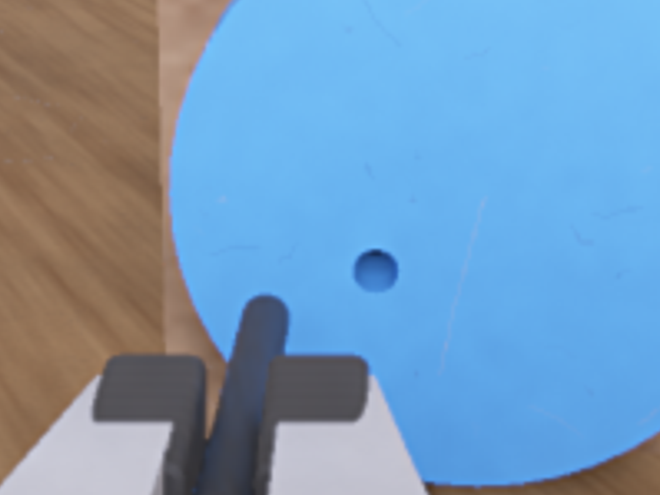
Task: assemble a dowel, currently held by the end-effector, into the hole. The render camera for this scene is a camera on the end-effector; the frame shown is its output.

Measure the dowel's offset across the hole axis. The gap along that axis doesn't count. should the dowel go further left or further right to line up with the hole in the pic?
further right
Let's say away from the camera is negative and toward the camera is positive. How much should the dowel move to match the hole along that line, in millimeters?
-4 mm
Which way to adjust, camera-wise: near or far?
Far.
